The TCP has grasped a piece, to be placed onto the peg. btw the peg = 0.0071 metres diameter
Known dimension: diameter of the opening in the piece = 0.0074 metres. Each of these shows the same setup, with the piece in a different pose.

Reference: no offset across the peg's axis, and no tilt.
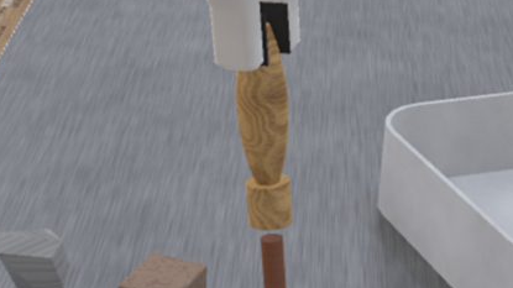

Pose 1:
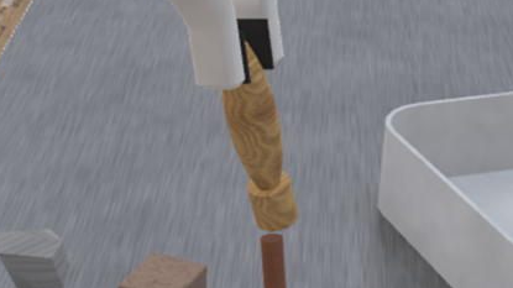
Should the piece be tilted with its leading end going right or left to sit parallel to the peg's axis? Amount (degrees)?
Left, 8°
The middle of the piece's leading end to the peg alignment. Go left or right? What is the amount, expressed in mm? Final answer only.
Left, 2.2 mm
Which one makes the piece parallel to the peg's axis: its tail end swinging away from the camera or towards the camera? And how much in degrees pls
Away, 13°
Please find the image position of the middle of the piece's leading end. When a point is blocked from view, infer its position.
(277, 218)
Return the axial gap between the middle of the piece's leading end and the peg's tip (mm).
4.1 mm

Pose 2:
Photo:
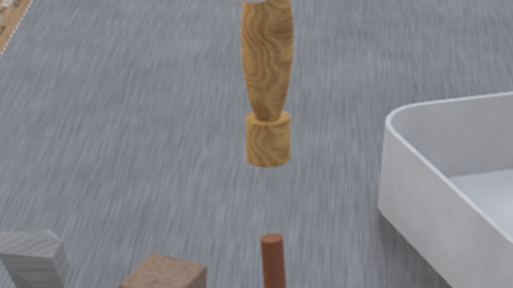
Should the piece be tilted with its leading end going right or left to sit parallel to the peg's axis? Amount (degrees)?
Right, 3°
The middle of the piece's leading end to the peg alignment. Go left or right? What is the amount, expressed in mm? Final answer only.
Left, 0.6 mm
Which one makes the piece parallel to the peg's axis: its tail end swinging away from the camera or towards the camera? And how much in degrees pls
Away, 3°
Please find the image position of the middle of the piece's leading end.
(267, 158)
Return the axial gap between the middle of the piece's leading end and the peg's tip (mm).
25.0 mm

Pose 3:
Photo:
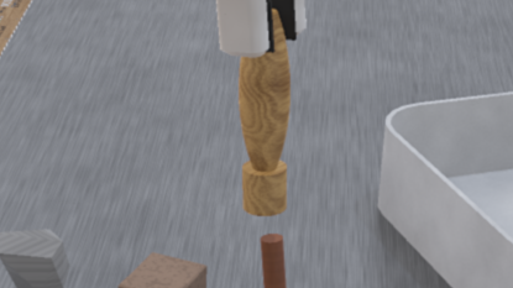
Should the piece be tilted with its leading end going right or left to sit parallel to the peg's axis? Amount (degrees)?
Right, 4°
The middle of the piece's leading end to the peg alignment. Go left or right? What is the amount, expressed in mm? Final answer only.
Right, 1.5 mm
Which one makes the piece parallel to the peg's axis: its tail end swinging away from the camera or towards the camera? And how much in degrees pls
Away, 3°
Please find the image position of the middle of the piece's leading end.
(264, 207)
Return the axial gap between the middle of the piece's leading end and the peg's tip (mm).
9.6 mm

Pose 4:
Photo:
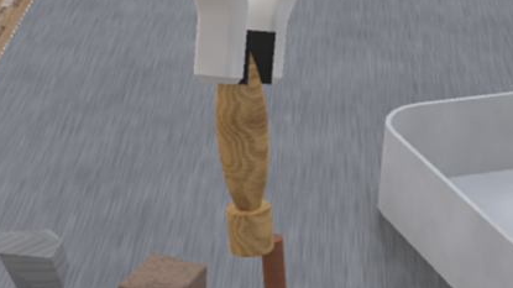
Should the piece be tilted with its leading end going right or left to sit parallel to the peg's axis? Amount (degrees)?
0°
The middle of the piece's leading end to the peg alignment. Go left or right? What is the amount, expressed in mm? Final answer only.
Right, 6.3 mm
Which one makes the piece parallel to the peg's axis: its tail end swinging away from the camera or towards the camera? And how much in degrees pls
Towards, 1°
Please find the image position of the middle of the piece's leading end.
(251, 248)
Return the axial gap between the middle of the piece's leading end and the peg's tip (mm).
1.1 mm

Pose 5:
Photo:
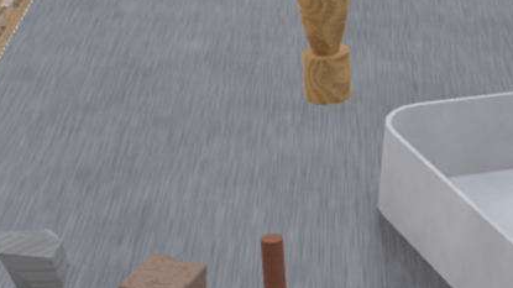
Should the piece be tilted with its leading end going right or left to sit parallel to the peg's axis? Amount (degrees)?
0°
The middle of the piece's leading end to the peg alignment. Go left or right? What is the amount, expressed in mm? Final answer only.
Left, 19.1 mm
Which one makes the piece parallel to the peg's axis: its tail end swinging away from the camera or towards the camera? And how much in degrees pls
Away, 4°
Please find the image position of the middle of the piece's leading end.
(327, 96)
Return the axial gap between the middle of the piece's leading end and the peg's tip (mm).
47.2 mm

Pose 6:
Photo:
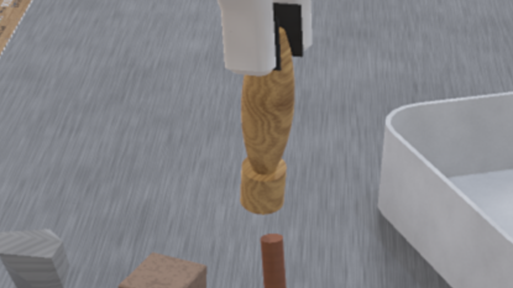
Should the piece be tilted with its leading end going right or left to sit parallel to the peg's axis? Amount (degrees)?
Right, 6°
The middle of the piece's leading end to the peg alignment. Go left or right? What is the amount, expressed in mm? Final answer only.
Right, 2.1 mm
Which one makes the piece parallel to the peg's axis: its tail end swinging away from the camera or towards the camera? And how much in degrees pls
Away, 20°
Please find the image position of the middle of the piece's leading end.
(262, 200)
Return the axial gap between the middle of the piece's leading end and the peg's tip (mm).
11.9 mm
